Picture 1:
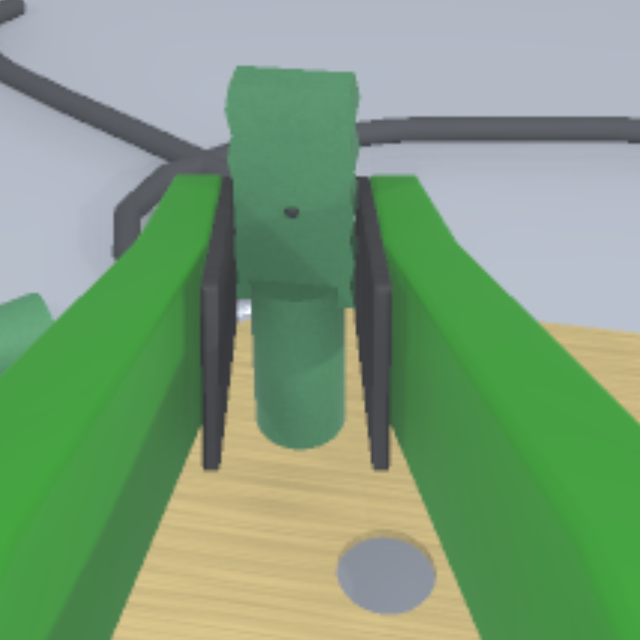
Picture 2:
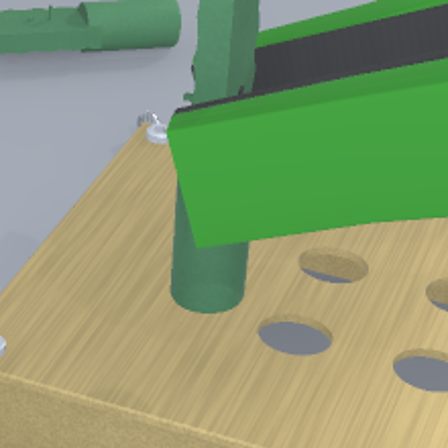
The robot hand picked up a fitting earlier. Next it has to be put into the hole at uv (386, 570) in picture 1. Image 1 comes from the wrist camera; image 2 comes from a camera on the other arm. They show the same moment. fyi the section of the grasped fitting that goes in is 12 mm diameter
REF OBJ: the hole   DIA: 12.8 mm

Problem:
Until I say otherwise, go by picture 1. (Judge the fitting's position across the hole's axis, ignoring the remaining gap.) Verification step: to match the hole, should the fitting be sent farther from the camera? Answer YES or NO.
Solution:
NO
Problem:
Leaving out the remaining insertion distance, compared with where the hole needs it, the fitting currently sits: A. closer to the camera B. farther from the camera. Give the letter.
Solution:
B
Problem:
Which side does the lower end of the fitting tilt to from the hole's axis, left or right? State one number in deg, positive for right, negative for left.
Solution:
1
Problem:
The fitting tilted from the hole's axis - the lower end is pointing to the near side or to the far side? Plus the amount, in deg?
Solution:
Near side, 4°
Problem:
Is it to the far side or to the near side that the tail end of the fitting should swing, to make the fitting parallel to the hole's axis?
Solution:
Near side
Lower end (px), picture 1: [300, 418]
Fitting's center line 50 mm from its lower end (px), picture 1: [292, 91]
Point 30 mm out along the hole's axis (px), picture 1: [395, 405]
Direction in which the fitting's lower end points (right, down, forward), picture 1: [0.02, 0.88, 0.48]
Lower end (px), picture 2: [207, 294]
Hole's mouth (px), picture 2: [295, 334]
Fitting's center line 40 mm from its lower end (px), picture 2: [226, 55]
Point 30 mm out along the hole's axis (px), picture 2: [329, 172]
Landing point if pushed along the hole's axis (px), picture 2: [197, 353]
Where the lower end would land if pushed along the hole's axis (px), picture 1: [300, 476]
